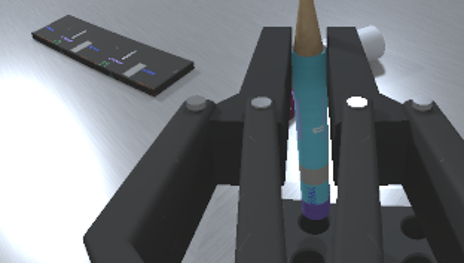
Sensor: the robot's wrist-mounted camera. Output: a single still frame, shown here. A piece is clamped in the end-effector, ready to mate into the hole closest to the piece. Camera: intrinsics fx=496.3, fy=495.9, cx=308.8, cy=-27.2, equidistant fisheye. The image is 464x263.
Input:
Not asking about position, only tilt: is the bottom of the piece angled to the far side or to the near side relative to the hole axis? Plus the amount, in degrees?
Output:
0 deg

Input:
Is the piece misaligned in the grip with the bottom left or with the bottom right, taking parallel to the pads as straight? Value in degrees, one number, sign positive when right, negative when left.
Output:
2

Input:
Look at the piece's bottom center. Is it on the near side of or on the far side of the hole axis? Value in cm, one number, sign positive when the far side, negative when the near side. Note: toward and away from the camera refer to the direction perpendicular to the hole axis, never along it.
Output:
-0.10

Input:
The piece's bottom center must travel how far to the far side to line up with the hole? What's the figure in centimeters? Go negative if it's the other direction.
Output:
0.10
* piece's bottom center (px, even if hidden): x=316, y=211
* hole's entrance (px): x=314, y=221
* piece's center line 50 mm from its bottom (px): x=311, y=119
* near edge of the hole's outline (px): x=314, y=233
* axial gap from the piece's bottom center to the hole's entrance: 0.83 cm
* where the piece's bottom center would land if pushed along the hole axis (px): x=316, y=223
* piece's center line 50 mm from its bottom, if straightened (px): x=317, y=119
